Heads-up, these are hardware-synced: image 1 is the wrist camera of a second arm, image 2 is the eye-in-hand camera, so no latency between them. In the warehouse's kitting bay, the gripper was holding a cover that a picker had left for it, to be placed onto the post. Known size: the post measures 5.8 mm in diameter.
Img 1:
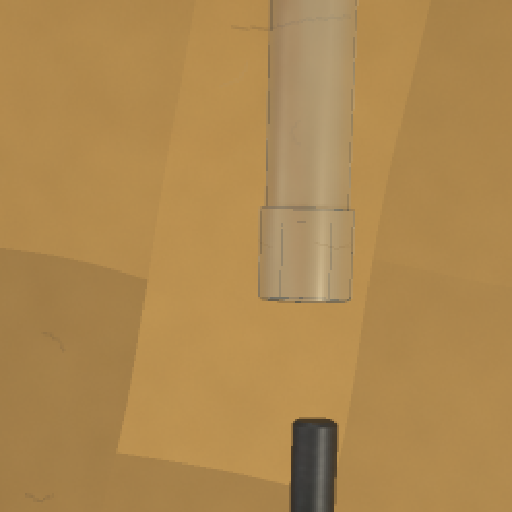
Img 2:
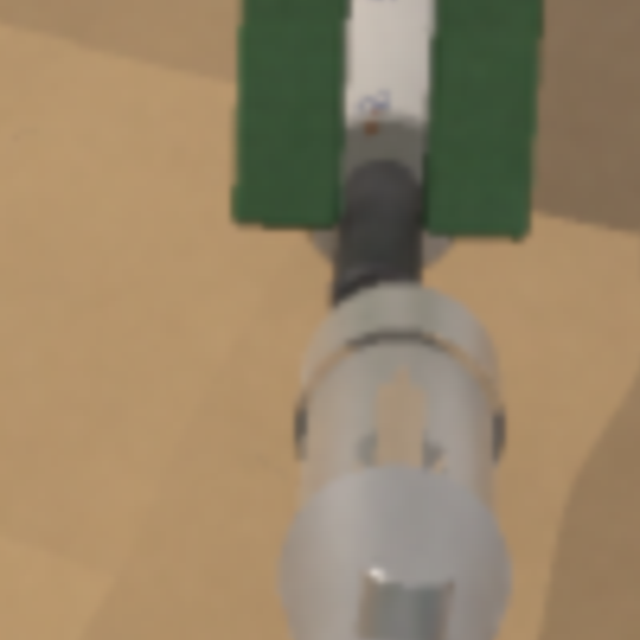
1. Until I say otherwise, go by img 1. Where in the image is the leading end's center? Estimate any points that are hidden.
(304, 300)
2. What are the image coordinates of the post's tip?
(315, 420)
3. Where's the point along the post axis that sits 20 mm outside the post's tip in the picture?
(320, 258)
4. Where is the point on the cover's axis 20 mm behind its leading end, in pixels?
(309, 129)
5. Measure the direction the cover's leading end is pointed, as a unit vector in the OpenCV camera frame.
[-0.03, 0.97, 0.25]
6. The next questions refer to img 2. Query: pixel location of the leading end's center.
(401, 380)
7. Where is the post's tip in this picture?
(374, 311)
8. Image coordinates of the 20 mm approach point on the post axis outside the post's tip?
(369, 394)
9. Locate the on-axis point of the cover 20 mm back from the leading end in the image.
(398, 477)
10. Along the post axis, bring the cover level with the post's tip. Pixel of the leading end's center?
(403, 319)
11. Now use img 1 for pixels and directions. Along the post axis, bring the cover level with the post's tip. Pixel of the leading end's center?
(300, 419)
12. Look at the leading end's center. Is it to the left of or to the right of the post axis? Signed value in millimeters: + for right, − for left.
-2
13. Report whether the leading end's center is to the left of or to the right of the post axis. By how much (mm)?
2 mm left
